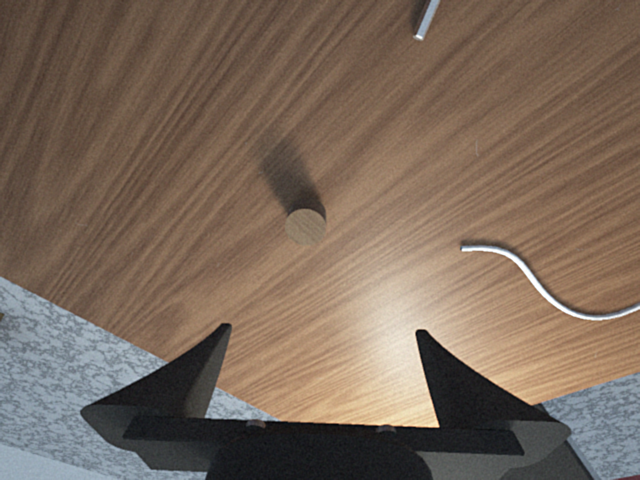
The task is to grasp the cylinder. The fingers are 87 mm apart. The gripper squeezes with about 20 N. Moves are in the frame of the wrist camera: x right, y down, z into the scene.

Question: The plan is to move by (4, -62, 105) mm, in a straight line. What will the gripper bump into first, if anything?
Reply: Nothing
